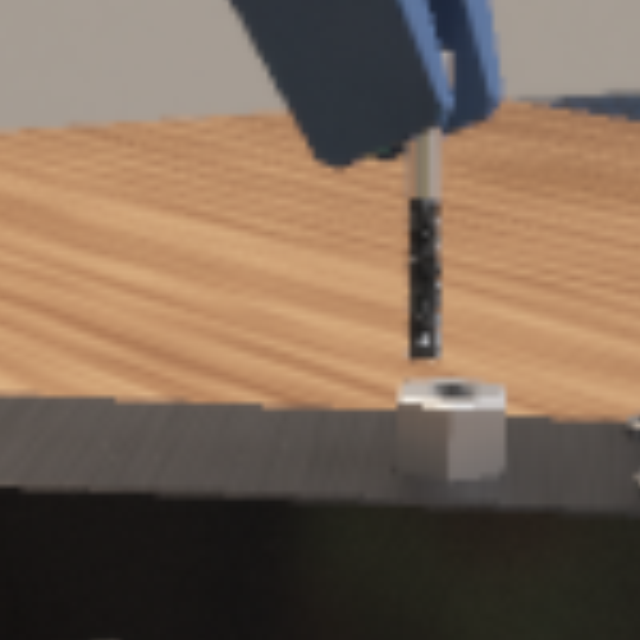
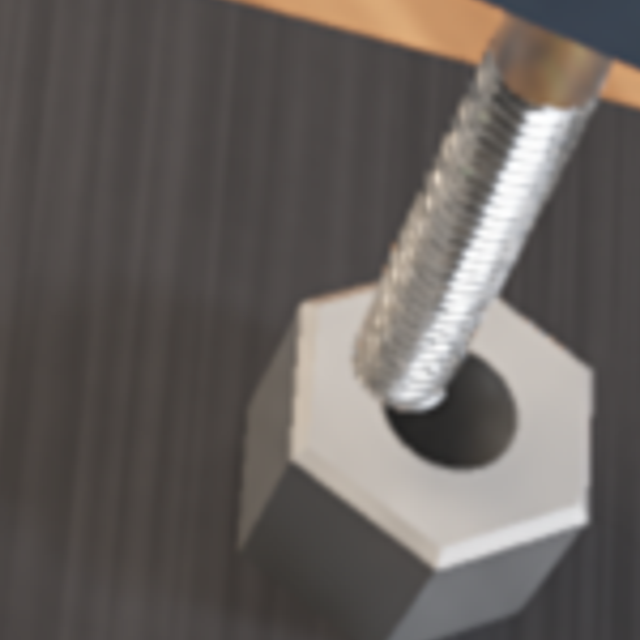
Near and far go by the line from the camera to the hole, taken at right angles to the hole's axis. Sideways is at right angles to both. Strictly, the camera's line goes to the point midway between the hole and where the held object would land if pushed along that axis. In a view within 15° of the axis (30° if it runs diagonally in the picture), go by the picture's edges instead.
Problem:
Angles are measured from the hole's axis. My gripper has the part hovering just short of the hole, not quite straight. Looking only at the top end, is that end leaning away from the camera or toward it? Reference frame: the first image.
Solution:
Away from the camera.
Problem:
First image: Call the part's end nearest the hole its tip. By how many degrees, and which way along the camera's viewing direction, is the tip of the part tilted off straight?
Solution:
2° toward the camera
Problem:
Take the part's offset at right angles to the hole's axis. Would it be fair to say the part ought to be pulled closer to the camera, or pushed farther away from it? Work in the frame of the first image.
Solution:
pushed
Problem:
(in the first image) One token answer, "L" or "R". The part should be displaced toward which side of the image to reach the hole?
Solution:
R
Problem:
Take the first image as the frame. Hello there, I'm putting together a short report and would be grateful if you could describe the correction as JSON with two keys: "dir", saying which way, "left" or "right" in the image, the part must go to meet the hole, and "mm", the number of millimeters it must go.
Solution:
{"dir": "right", "mm": 2.4}
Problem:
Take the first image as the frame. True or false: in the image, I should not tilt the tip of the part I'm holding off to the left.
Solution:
False
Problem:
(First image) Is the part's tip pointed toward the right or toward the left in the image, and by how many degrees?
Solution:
Toward the right, 2°
